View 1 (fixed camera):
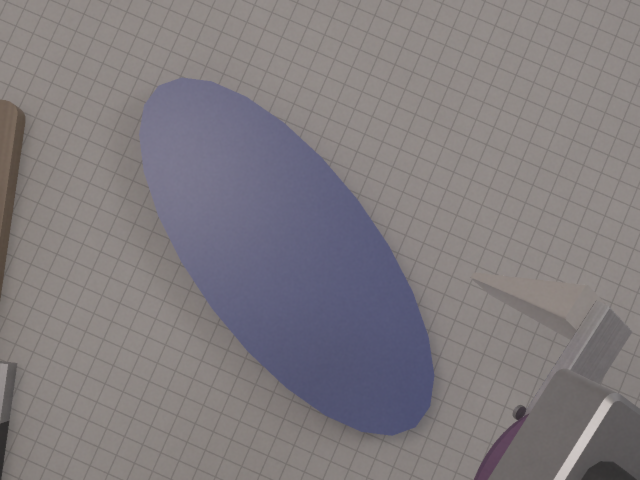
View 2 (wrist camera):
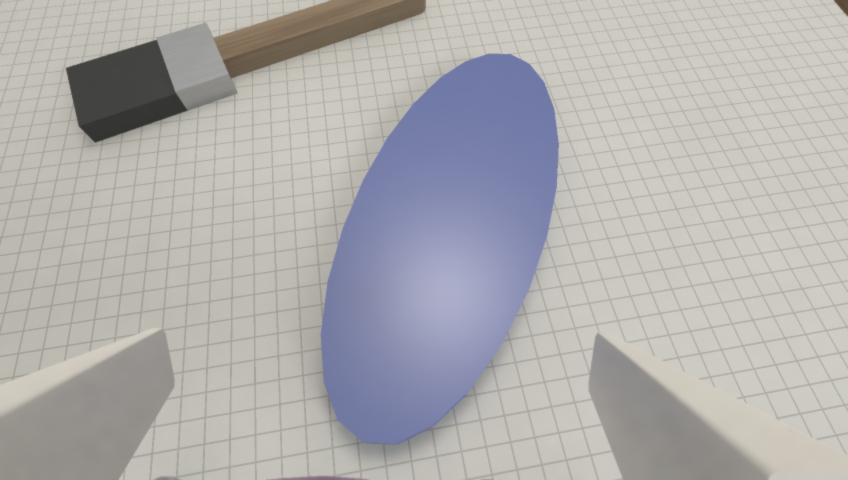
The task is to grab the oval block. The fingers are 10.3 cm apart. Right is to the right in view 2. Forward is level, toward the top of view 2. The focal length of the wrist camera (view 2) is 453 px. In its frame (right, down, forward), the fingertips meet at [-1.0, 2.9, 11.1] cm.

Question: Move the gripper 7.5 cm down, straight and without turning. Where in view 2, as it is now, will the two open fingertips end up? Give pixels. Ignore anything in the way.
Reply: [265, 397] and [527, 399]

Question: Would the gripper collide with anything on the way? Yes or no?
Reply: Yes

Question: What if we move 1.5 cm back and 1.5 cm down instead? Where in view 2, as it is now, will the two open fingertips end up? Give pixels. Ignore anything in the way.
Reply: [184, 425] and [581, 429]

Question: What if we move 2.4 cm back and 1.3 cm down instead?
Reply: [172, 467] and [589, 471]

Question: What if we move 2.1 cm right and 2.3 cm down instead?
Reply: [283, 373] and [638, 376]

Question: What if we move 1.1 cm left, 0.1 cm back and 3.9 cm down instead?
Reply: [195, 385] and [517, 388]

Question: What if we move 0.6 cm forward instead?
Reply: [176, 331] and [587, 335]

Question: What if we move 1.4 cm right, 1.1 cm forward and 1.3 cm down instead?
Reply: [253, 327] and [620, 330]

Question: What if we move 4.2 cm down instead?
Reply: [234, 384] and [548, 386]

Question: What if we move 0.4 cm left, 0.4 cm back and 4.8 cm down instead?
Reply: [227, 399] and [534, 401]
